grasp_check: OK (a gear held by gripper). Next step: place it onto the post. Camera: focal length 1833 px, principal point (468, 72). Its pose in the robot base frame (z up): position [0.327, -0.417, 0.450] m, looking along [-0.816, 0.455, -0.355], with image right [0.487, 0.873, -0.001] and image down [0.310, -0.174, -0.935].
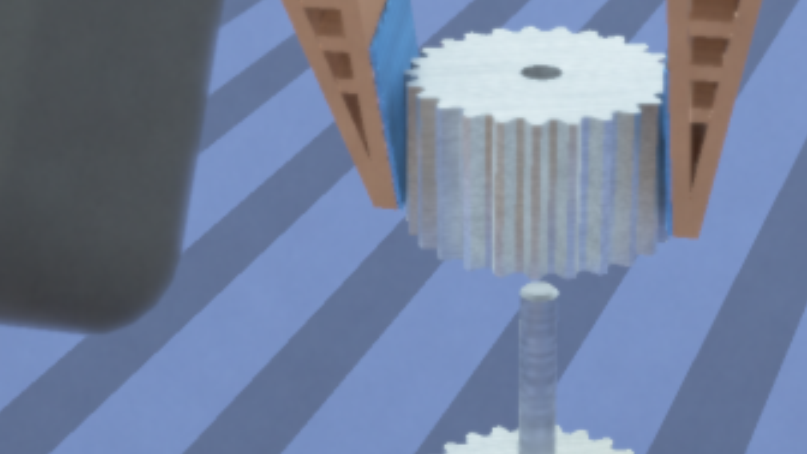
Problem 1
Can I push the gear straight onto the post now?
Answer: Yes. It's lined up and straight, so push it straight on.
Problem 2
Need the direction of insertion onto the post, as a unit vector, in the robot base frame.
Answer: [0.00, 0.00, -1.00]
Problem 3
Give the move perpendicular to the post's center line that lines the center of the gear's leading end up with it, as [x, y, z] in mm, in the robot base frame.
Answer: [0.0, 0.1, 0.0]
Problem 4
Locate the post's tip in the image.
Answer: (539, 288)
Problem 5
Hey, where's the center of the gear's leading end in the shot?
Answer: (539, 218)
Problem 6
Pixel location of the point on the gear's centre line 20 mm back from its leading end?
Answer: (541, 86)
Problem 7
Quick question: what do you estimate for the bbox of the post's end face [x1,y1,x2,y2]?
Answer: [524, 281, 553, 295]
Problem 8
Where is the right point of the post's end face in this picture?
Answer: (553, 288)
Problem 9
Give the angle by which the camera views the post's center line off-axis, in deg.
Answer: 62°
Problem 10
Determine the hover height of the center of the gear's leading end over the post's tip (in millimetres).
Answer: 11.0 mm
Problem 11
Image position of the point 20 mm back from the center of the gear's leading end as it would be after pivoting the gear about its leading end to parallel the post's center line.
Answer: (541, 87)
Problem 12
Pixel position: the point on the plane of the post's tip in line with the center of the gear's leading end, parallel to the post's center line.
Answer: (538, 288)
